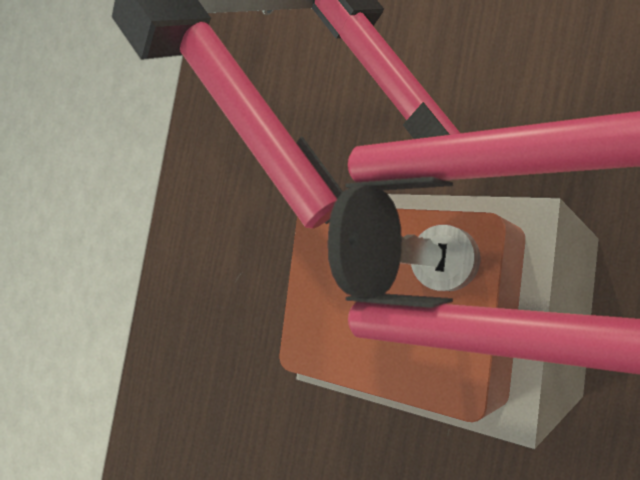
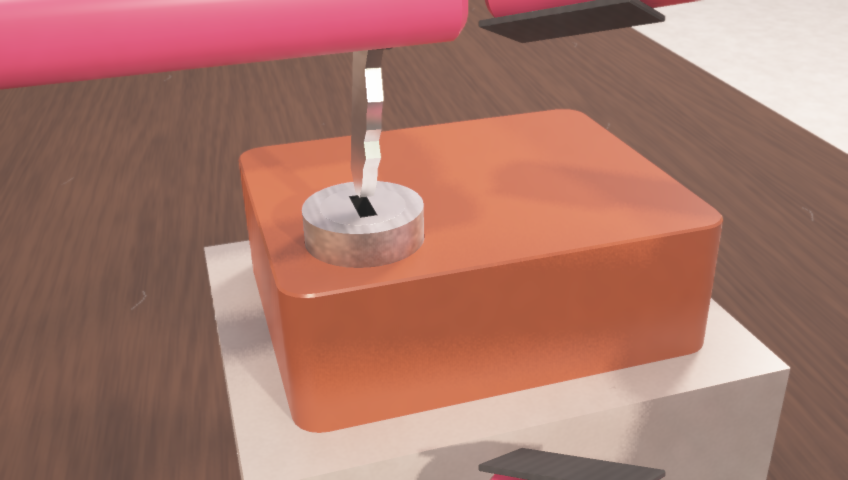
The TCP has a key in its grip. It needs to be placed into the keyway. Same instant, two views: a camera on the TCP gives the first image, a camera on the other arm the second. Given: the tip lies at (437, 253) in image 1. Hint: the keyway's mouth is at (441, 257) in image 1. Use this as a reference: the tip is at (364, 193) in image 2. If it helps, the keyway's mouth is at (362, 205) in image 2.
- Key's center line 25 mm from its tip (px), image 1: (394, 246)
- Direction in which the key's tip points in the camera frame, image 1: [0.63, 0.10, 0.77]
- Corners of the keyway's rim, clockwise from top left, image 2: (348, 196), (365, 194), (377, 215), (360, 218)
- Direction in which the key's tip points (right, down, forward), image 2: [-0.06, 0.90, 0.43]
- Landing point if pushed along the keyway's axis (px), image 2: (365, 207)
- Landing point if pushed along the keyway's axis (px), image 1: (440, 254)
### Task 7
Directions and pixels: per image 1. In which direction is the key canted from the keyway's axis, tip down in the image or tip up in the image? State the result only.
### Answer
Up
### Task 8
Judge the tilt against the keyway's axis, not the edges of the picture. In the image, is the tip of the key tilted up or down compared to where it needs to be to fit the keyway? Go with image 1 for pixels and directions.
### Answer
up
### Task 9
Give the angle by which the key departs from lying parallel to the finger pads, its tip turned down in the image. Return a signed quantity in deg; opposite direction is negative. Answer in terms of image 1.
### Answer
6
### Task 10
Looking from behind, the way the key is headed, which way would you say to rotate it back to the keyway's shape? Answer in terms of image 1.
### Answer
Clockwise.
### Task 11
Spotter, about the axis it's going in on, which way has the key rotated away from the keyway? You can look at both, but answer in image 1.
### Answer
Counterclockwise
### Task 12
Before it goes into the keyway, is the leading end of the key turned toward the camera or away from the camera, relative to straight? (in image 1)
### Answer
toward
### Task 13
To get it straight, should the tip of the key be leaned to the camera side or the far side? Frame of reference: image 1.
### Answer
Lean it 5° to the far side.
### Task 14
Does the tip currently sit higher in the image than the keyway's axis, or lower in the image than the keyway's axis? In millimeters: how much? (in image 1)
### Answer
0.8 mm higher
